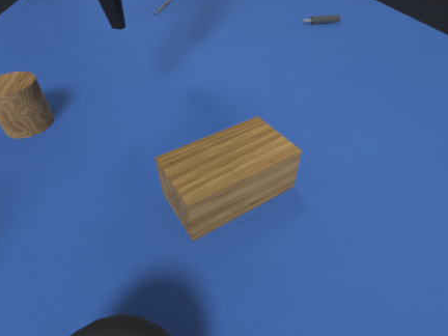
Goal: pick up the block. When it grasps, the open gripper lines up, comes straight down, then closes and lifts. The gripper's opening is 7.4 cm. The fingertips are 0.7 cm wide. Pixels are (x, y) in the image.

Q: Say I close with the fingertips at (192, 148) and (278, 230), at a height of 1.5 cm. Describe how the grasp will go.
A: It's held firmly, and lifts cleanly.
